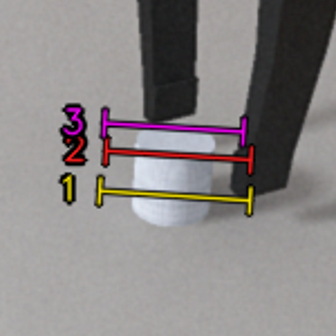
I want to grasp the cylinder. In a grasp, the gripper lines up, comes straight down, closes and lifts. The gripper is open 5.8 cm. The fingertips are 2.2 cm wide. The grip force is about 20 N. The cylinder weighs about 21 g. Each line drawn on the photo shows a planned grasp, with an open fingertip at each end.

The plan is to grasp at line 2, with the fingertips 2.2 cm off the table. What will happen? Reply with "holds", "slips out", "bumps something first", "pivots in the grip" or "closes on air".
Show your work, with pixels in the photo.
Open fingertips: (106, 150) and (250, 160)
Way in: clear.
The fingers overlap it by 0.8 cm from their tips.
Width at the pads: 3.0 cm
Once gripped, the pads press on it head-on.
Weight: about 21 g
Center of mass: (173, 174), 0.3 cm horizontally from the middle of where it's gripped
The pads can hold that.
Answer: holds
